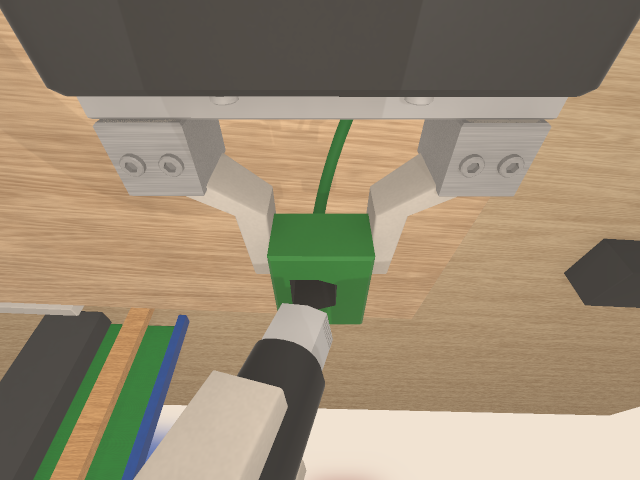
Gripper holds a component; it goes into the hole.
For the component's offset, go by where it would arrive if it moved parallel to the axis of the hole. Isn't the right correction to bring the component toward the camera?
Yes

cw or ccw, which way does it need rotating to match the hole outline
cw

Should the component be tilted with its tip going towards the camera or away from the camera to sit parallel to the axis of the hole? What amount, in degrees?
Towards, 10.4 degrees

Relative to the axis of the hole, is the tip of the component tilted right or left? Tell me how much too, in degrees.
Right, 18.0 degrees

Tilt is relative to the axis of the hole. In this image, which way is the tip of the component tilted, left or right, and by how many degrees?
Right, 18.0 degrees

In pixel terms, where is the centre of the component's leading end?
(308, 323)

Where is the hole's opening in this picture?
(313, 295)

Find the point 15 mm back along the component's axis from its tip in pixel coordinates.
(287, 371)

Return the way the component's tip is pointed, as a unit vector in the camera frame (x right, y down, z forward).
[0.31, -0.54, 0.78]

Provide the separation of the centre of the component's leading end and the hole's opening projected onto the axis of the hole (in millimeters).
8.5 mm

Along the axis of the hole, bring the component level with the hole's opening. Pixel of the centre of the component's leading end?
(309, 297)

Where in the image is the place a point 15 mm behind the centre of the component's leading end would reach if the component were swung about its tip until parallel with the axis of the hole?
(307, 379)
